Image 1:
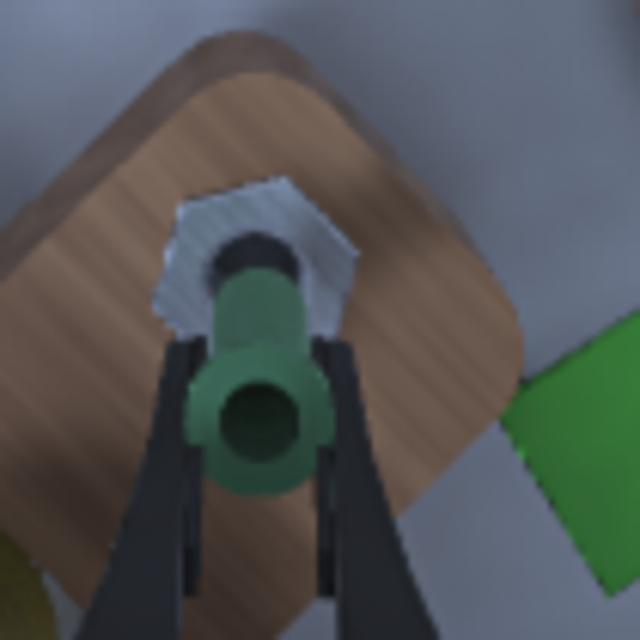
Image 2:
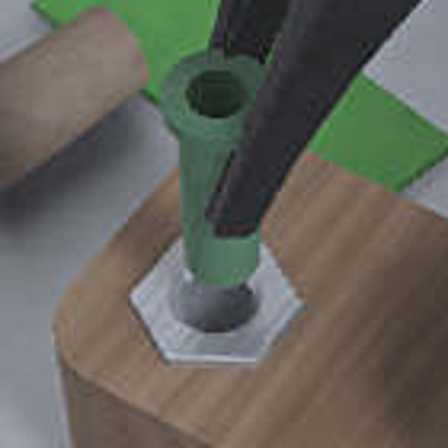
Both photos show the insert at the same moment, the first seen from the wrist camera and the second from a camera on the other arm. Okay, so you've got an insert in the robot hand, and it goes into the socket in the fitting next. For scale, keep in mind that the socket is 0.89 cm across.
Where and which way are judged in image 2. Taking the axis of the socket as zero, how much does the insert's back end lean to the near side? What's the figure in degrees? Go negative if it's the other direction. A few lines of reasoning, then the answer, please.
If it were straight, the insert would be seen about 39° from end-on
It's seen about 36° from end-on
Its back end leans 39 - 36 = 3° to the near side, so its leading end points to the far side
=> 3
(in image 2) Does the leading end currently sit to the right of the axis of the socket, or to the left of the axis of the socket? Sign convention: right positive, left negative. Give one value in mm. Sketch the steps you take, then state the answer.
Leading end at (222, 256), socket at (215, 296)
Gap along the axis ≈ 7.2 mm
Pushed straight in, it lands at (224, 295)
Its miss has a component of 9.2 px right
Scale that way ≈ 8.66 px/mm
Offset = 9.2 / 8.66 = 1.1 mm
=> 1.1
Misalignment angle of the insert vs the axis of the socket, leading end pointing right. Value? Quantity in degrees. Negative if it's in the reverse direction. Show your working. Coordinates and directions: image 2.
Leading end at (222, 256)
20 mm back along its center line: (218, 144)
If it were straight, that would be at (215, 135)
The difference has a component of 2.8 px right
At about 9.53 px/mm, that's 2.8 / 9.53 = 0.3 mm
Its back end leans asin(0.3 / 20) = 1° that way, so its leading end points left
=> -1
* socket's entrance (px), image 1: (256, 282)
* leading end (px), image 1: (260, 316)
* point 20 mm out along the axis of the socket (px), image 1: (270, 346)
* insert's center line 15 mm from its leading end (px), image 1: (259, 368)
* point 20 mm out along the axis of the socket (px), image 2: (208, 182)
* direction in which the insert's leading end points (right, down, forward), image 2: [0.01, 0.46, 0.89]
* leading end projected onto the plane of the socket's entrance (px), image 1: (255, 294)
